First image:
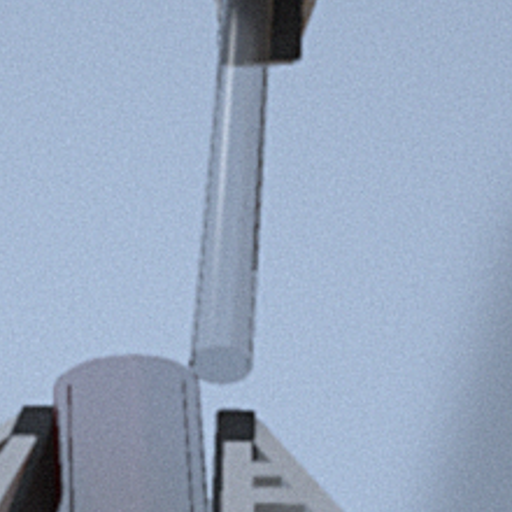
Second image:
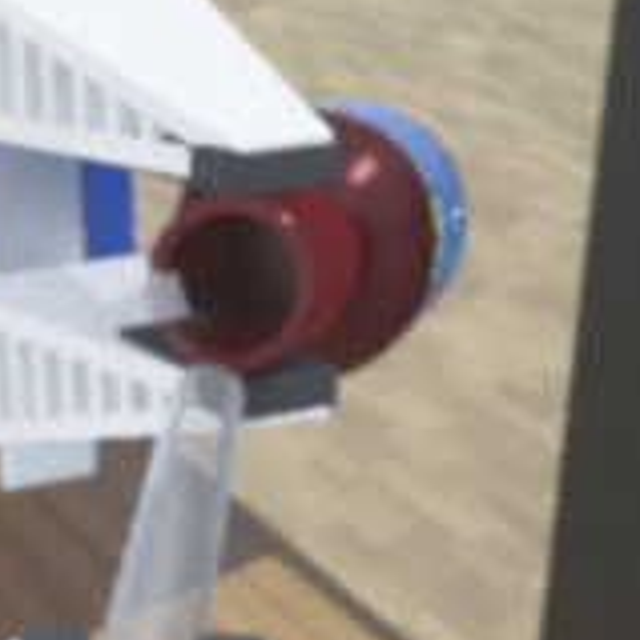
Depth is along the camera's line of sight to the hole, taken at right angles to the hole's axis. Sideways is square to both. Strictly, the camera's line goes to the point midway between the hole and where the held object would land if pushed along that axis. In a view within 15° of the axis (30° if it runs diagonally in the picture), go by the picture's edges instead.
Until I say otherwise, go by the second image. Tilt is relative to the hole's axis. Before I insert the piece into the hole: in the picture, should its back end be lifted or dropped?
Lifted
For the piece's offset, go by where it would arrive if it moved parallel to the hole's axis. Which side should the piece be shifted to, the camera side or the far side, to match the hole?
The camera side, 9.0 mm.
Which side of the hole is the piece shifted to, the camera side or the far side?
The far side, 9.0 mm.
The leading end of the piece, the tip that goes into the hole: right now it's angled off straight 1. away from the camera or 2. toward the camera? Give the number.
1
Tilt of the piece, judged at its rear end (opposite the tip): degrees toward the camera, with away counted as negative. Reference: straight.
5°
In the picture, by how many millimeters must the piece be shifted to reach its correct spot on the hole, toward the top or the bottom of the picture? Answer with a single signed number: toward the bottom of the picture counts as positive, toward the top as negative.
-10.6 mm
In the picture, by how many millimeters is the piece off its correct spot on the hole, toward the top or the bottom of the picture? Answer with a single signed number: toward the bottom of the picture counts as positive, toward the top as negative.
+10.6 mm
